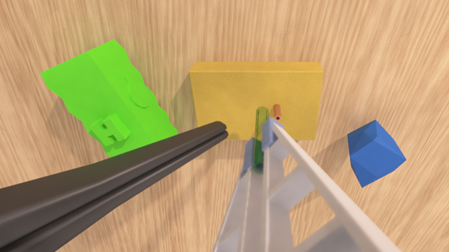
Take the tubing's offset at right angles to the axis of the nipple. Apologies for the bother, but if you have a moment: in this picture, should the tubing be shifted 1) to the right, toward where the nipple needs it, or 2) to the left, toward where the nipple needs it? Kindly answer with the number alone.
1

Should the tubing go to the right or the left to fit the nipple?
It should go to the right.

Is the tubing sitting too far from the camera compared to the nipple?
No
